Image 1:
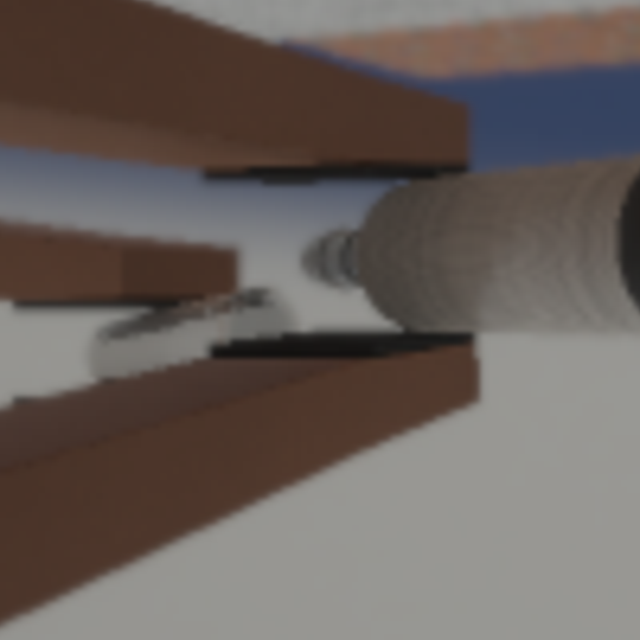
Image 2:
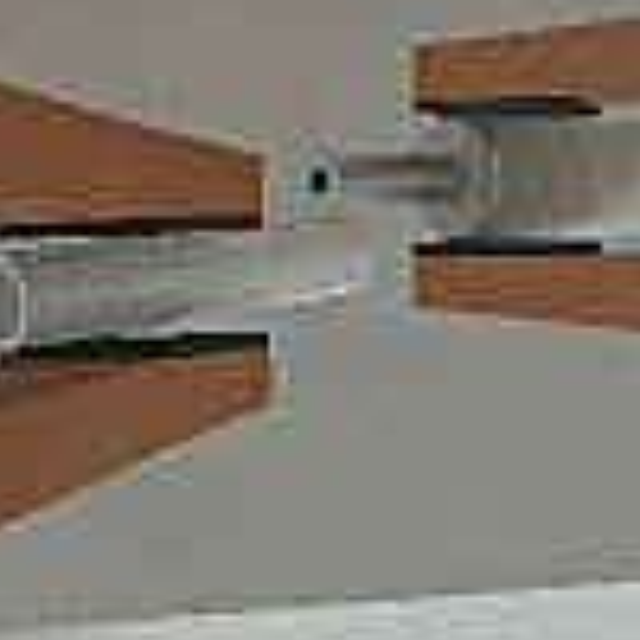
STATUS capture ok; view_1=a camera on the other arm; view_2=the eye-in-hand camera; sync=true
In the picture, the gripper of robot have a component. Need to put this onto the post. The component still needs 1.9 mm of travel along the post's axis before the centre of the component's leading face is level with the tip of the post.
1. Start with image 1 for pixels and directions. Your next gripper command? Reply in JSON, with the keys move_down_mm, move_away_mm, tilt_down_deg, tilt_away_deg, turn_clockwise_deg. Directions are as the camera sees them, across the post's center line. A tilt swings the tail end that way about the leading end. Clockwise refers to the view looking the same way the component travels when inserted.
{"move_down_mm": -7.1, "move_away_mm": 6.0, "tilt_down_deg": -5, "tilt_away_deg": -2, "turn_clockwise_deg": 0}
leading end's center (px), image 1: [261, 331]
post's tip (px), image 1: [323, 260]
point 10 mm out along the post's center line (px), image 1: [280, 262]
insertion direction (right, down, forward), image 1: [0.58, -0.02, -0.81]
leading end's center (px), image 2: [348, 247]
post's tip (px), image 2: [318, 181]
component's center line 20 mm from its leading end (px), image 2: [192, 273]
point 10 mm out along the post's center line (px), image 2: [246, 182]
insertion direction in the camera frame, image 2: [0.69, -0.04, 0.73]
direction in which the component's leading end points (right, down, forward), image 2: [0.70, -0.12, 0.70]
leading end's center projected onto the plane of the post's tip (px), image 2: [362, 247]
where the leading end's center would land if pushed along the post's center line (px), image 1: [268, 331]
